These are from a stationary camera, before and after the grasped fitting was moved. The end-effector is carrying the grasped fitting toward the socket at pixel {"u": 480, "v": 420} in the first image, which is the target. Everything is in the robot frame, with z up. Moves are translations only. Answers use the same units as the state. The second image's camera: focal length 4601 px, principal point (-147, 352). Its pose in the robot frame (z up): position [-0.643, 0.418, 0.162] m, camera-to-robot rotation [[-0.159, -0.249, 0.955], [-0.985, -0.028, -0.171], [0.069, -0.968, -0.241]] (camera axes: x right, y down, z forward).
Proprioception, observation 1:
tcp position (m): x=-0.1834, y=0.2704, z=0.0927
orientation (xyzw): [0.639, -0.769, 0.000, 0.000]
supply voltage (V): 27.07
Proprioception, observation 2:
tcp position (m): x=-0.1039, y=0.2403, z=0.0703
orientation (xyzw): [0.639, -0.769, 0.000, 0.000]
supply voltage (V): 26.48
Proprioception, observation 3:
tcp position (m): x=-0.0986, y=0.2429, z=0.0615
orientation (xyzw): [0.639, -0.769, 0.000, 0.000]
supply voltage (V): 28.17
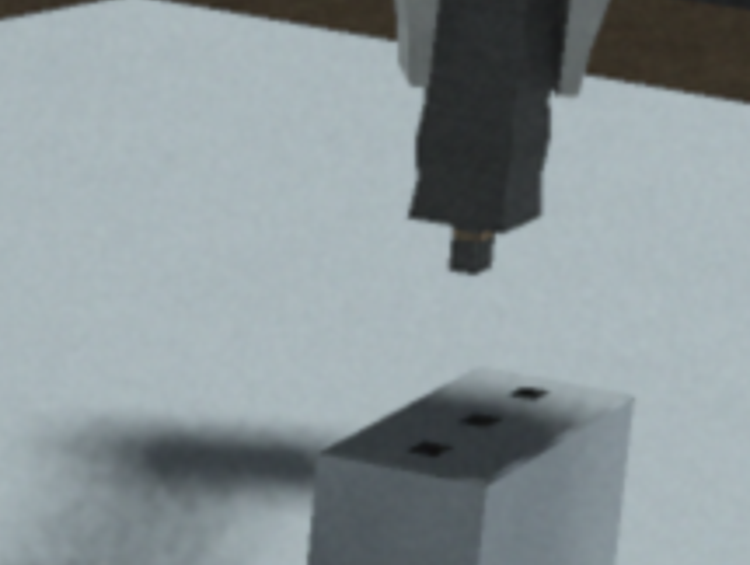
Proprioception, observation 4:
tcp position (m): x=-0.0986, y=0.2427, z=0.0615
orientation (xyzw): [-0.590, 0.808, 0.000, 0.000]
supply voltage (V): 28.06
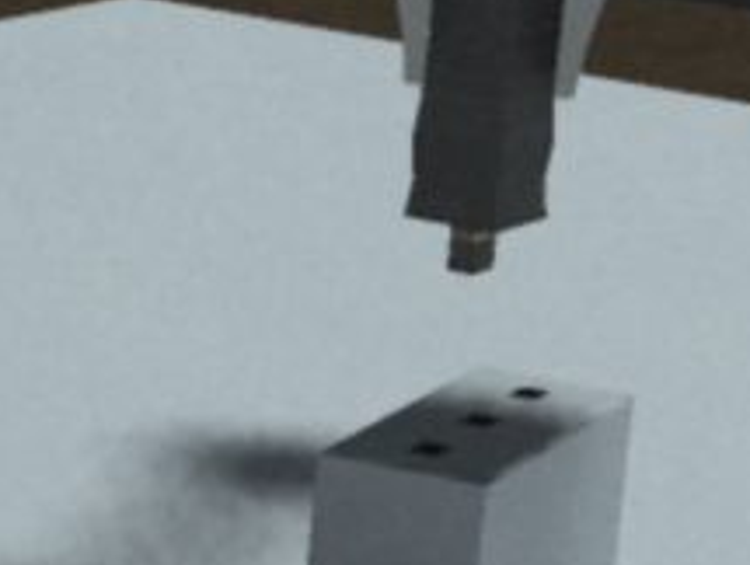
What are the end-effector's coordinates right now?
x=-0.0986, y=0.2427, z=0.0615
